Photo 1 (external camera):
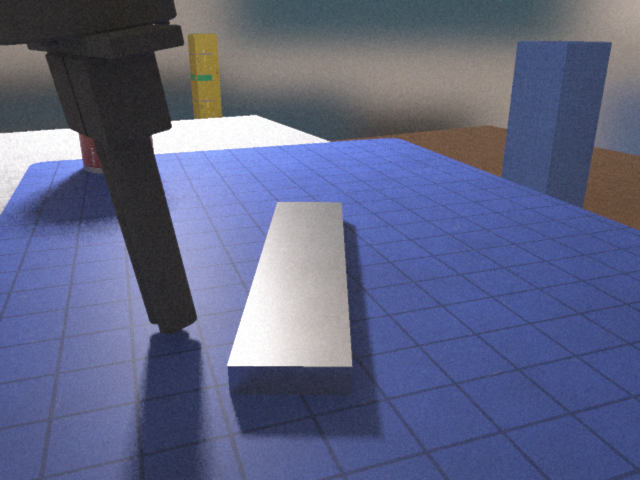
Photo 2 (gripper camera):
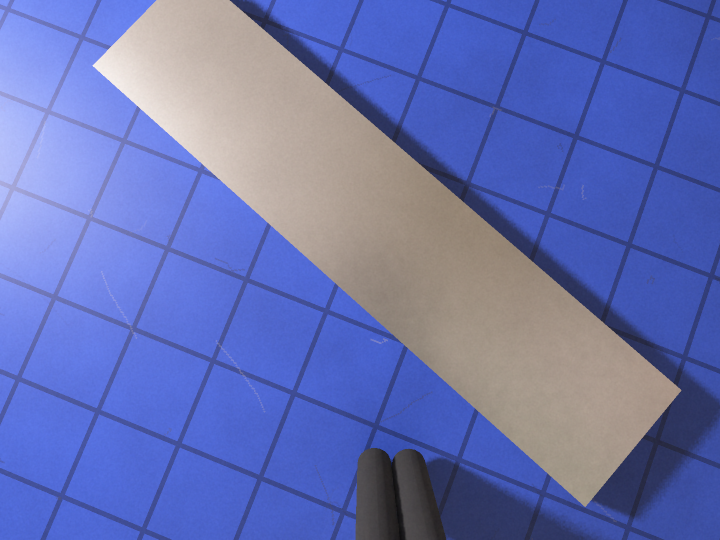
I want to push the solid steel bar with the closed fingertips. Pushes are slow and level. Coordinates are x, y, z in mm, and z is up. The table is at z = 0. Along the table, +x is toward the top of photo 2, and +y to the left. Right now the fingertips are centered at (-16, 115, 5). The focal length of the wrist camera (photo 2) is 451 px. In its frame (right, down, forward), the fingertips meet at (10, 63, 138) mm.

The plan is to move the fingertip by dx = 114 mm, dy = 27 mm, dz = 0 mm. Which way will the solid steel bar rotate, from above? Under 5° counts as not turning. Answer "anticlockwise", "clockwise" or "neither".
clockwise
